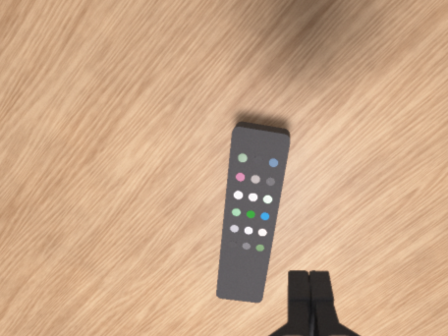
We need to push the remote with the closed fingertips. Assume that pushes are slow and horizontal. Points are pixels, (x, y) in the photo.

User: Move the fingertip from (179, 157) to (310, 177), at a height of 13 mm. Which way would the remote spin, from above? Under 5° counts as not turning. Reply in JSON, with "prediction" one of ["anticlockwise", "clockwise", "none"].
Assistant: {"prediction": "clockwise"}

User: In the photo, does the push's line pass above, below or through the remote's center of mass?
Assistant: Above it

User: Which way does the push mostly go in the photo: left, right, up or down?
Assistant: right
